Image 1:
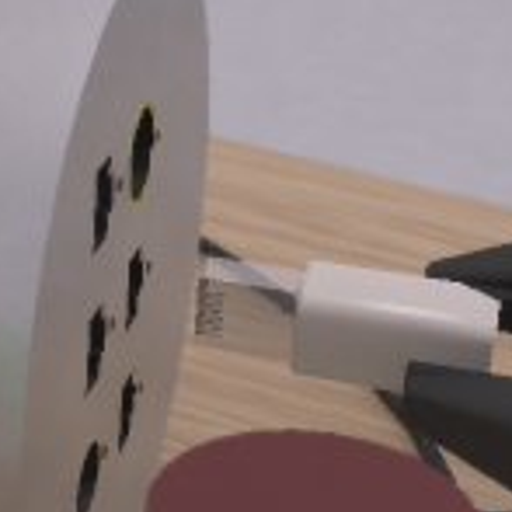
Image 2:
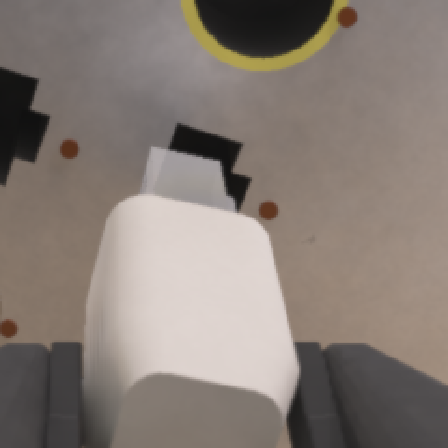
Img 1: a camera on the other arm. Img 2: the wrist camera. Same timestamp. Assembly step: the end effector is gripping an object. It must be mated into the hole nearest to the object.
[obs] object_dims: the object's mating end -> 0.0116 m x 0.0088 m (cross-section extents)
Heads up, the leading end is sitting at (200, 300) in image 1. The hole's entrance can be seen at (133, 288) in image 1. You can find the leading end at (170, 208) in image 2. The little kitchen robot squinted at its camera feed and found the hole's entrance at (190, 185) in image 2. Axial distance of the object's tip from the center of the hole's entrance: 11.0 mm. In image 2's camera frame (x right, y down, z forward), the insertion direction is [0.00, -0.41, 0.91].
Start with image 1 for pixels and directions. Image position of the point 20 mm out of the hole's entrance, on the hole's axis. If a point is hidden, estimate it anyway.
(262, 309)

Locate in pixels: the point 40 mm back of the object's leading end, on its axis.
(470, 343)

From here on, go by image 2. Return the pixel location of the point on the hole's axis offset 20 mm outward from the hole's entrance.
(200, 268)

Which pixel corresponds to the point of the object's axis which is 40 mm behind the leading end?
(190, 426)

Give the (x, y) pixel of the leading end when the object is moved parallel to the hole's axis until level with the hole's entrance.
(167, 166)

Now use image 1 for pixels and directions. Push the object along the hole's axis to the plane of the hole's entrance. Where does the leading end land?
(128, 288)

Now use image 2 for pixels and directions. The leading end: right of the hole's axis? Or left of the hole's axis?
Left

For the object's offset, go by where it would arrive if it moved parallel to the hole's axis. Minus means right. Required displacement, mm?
-2.2 mm

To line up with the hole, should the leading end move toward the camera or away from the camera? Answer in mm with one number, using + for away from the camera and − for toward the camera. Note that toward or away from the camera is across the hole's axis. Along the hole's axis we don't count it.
2.4

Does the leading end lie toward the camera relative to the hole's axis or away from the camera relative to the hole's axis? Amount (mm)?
Toward, 2.4 mm

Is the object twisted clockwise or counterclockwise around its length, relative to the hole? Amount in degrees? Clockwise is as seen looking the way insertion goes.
Counterclockwise, 5°

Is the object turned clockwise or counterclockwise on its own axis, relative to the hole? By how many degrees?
Counterclockwise, 5°

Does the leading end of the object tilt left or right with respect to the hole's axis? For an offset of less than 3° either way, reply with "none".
none

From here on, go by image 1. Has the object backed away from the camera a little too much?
No

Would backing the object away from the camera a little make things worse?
No
